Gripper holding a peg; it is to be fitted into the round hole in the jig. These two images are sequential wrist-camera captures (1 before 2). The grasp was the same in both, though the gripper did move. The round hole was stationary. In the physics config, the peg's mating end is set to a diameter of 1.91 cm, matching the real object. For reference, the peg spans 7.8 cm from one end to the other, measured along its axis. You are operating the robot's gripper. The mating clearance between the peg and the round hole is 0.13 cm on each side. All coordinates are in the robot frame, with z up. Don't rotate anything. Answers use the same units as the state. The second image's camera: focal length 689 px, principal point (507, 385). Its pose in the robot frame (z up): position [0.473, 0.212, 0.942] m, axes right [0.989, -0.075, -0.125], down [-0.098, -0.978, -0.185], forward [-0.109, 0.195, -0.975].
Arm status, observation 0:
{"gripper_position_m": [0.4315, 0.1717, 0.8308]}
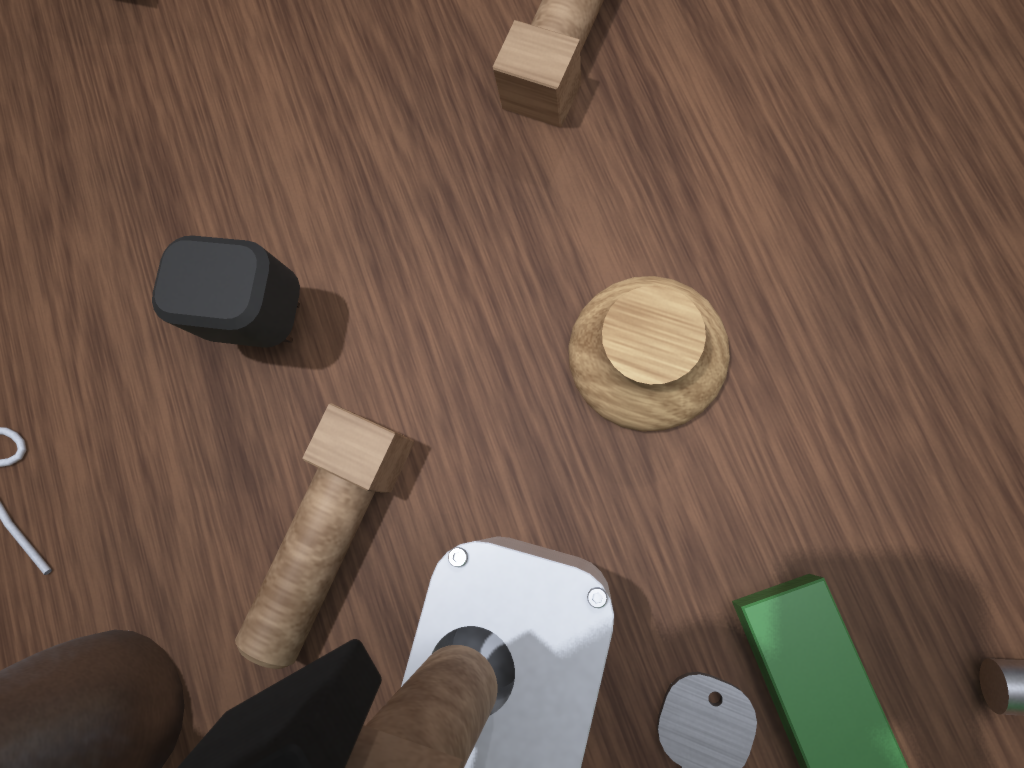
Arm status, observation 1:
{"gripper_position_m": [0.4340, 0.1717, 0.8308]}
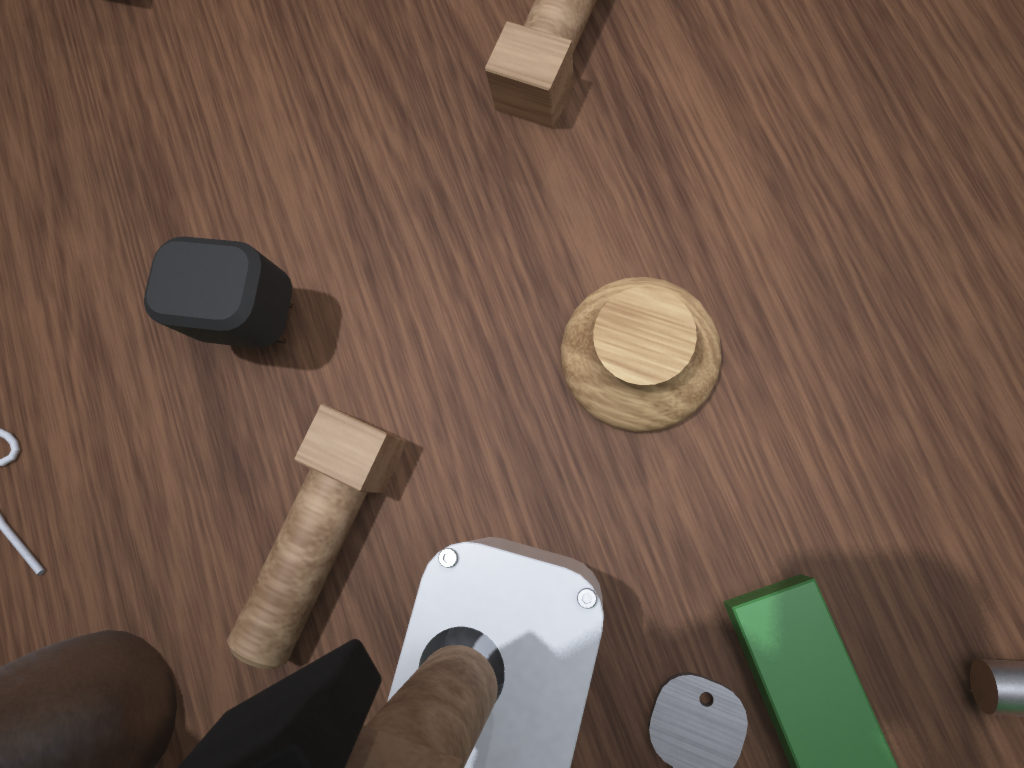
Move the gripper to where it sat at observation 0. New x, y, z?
[0.4315, 0.1717, 0.8308]
